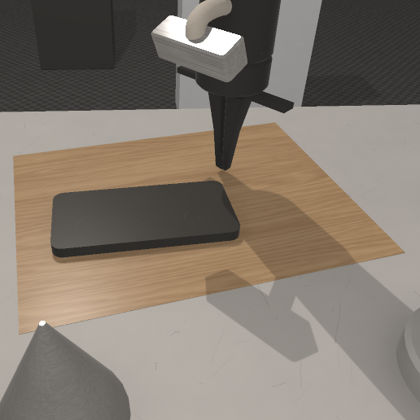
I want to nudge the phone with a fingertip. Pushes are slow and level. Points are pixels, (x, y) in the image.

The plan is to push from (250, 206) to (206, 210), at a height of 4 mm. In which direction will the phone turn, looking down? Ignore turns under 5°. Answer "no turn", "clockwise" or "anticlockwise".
no turn
